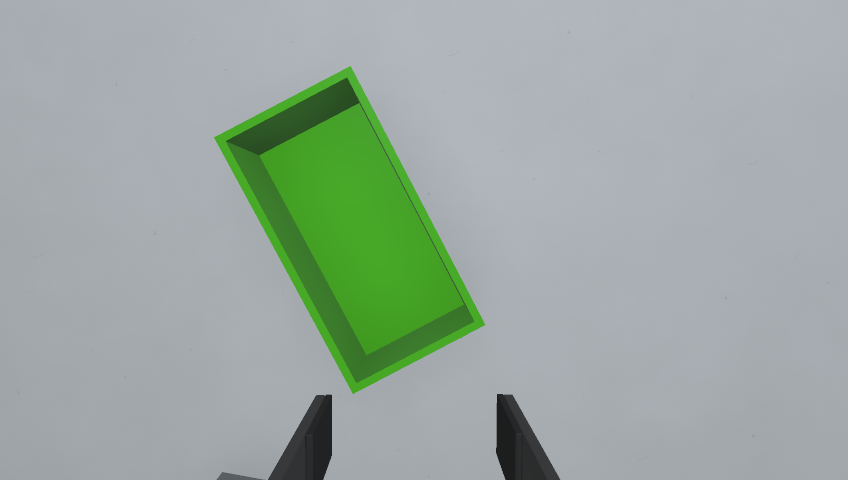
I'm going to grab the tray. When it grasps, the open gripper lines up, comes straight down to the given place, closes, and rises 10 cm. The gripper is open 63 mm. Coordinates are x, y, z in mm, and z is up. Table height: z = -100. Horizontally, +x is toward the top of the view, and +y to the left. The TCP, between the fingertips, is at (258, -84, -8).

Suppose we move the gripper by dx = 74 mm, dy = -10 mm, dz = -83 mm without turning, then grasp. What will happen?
It's held firmly, and lifts cleanly.

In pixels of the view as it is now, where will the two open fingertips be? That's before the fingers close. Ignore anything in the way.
(376, 228) and (486, 229)

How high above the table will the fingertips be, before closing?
9 mm
